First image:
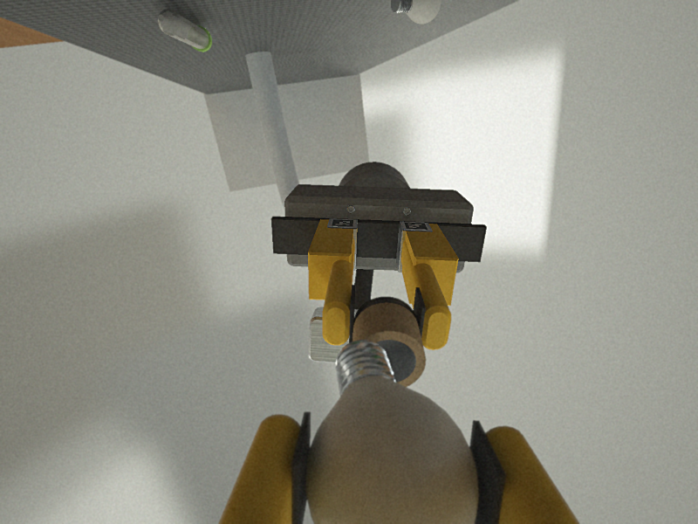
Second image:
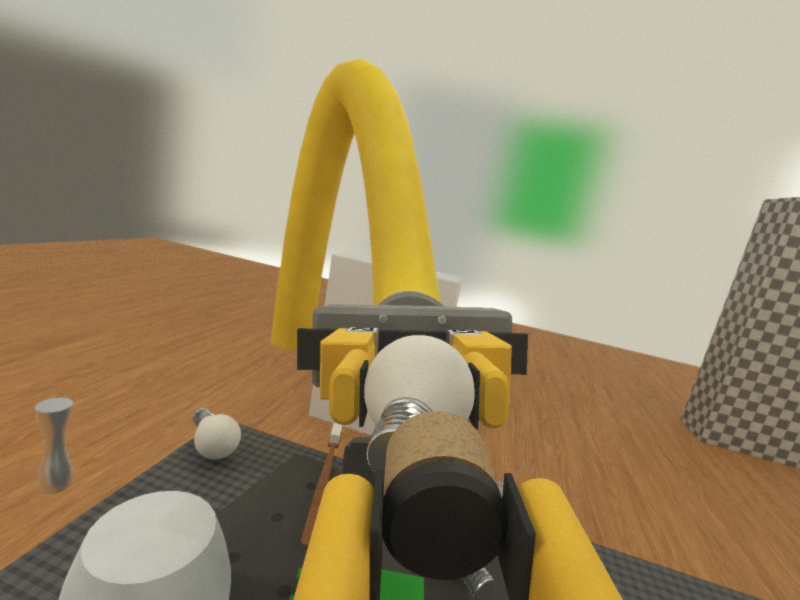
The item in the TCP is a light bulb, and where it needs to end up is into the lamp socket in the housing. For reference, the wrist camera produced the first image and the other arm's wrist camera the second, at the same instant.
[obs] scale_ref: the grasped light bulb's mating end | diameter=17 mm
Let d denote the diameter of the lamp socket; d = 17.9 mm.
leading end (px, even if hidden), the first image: (360, 359)
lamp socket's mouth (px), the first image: (388, 362)
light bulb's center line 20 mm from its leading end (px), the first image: (372, 408)
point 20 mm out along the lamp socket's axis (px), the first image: (393, 409)
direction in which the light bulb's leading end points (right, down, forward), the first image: [-0.14, -0.42, 0.90]
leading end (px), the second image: (397, 458)
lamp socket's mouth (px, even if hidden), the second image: (435, 456)
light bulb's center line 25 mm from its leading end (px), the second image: (412, 410)
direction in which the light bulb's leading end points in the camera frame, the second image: [-0.19, 0.24, -0.95]
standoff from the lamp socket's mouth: 0.22 cm
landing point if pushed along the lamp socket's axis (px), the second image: (397, 464)
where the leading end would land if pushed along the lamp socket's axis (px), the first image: (360, 355)

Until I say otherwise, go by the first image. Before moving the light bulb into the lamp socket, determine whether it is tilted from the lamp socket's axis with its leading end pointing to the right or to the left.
left

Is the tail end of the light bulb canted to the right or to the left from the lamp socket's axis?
right

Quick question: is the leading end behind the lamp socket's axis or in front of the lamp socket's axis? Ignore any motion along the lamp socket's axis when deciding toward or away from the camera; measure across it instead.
in front

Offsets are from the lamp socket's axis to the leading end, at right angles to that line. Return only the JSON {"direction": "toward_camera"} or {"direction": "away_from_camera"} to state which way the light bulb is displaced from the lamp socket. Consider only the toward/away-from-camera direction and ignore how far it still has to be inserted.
{"direction": "toward_camera"}

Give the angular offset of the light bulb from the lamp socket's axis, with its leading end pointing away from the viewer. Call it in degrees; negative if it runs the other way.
-2

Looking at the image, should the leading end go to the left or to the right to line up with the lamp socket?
right

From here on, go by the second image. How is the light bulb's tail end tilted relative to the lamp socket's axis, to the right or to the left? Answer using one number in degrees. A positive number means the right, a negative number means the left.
10

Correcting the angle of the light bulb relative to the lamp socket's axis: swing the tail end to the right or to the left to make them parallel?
left
